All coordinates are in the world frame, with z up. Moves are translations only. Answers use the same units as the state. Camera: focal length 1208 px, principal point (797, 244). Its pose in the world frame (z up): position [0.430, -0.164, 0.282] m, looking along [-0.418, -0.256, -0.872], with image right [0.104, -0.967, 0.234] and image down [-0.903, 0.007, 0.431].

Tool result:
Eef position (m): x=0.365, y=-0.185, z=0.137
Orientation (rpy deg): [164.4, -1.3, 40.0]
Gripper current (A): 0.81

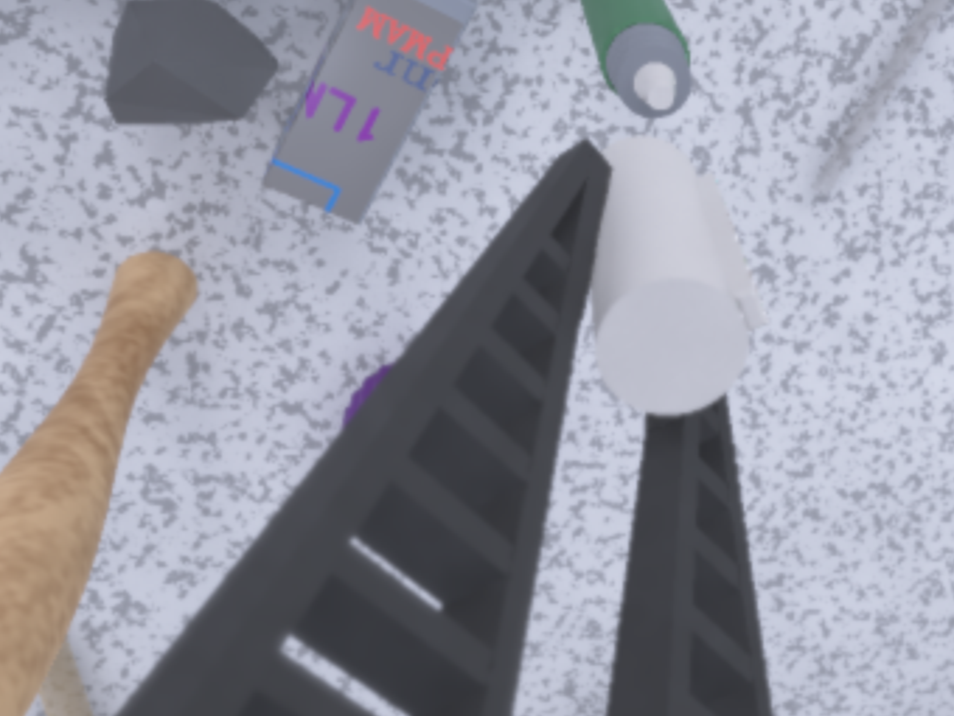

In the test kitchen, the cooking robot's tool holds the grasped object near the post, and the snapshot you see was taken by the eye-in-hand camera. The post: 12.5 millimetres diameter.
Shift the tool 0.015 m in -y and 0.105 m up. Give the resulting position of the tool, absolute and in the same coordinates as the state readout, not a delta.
x=0.365, y=-0.200, z=0.242

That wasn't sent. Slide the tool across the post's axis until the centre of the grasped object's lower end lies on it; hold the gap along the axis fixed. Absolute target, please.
x=0.375, y=-0.189, z=0.137
